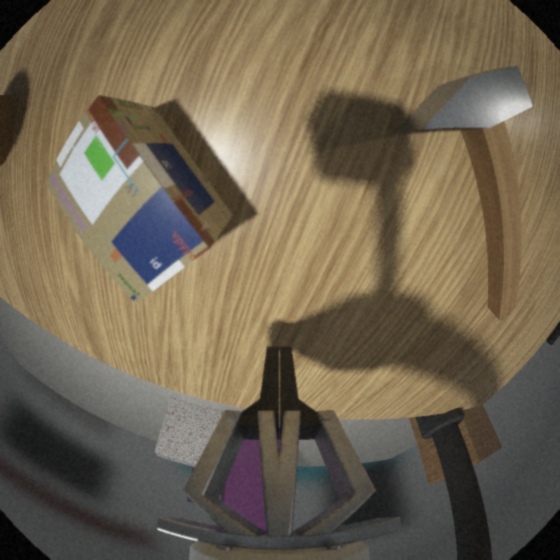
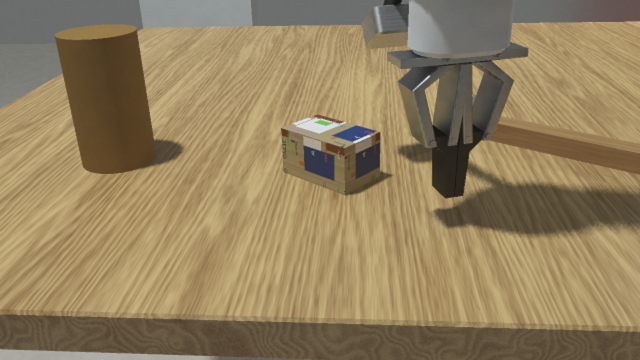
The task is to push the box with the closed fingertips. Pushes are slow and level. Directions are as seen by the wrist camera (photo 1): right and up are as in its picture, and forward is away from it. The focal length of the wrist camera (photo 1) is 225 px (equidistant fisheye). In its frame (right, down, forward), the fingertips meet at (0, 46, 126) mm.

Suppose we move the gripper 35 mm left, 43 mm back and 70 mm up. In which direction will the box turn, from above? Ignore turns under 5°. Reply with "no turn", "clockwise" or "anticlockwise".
anticlockwise
